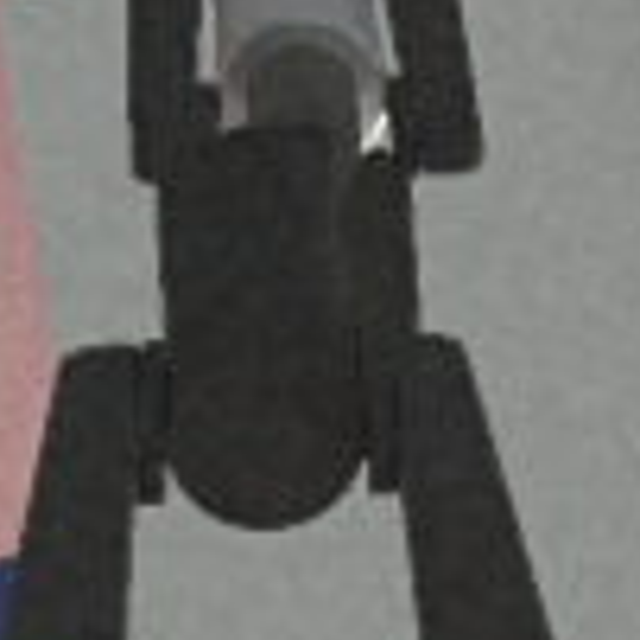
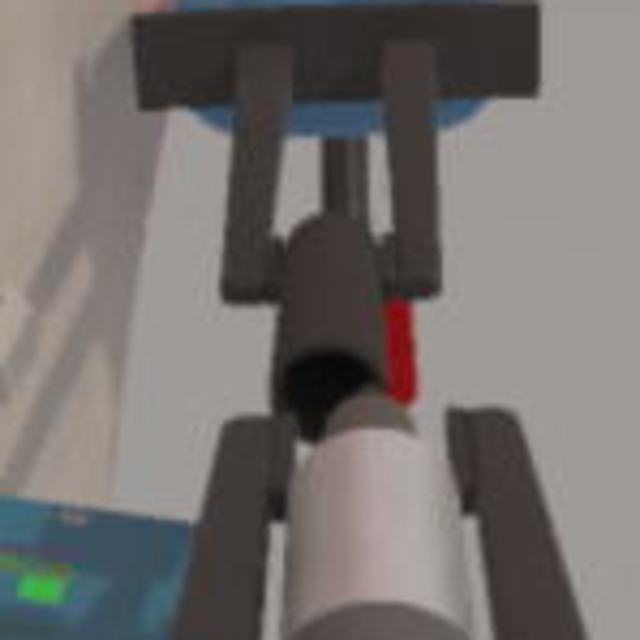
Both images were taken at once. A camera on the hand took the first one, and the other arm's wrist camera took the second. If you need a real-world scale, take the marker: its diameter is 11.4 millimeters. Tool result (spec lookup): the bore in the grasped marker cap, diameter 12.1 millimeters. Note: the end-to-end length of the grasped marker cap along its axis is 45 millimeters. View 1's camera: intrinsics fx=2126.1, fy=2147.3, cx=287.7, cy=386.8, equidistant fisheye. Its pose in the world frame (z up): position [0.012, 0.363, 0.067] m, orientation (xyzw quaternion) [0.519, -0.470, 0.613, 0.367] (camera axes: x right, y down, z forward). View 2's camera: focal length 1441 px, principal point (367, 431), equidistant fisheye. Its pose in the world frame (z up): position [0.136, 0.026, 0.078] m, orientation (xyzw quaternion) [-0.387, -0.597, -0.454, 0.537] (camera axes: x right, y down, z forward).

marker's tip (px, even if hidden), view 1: (310, 190)
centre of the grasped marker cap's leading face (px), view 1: (257, 196)
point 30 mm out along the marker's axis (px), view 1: (324, 350)
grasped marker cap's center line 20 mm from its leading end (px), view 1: (260, 292)
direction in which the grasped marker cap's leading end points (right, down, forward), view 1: [-0.03, -0.47, 0.88]
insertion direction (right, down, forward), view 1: [-0.03, -0.49, 0.87]
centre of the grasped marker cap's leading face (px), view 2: (328, 396)
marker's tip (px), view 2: (369, 397)
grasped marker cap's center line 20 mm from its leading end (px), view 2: (329, 327)
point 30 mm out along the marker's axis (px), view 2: (366, 293)
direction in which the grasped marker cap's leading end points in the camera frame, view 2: [0.01, 0.47, -0.88]
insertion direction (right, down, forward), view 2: [0.01, 0.49, -0.87]
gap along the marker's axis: 0.3 mm
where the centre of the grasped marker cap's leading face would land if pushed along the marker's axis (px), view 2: (328, 397)
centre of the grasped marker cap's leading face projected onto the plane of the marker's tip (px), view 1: (257, 195)

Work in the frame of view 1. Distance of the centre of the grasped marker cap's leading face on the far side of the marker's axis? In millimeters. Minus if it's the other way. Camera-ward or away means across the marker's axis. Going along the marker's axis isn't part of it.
0.1

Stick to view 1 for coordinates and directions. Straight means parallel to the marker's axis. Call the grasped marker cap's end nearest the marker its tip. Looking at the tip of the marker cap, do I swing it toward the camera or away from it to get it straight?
Toward

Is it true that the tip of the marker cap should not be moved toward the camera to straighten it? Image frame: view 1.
No

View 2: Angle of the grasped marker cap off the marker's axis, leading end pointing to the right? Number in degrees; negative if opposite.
0
